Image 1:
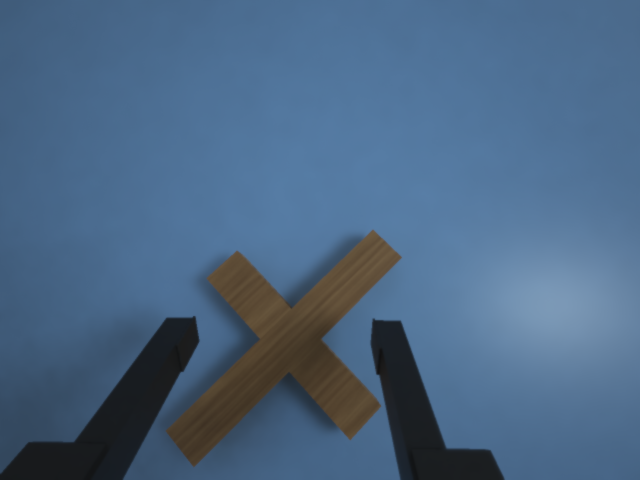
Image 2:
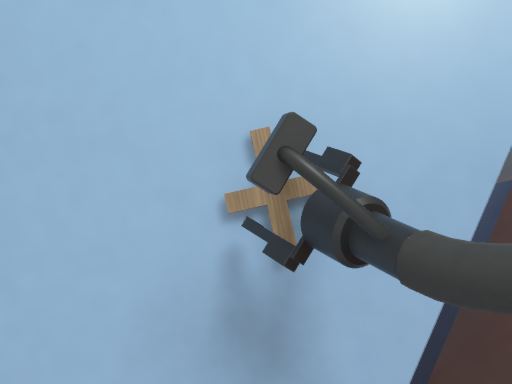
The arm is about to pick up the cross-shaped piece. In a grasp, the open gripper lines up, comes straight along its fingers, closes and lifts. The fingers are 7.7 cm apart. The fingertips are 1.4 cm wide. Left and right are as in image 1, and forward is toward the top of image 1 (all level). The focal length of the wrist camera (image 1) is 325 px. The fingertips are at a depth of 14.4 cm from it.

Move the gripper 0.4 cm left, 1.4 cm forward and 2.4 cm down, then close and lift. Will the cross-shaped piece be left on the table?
Yes.
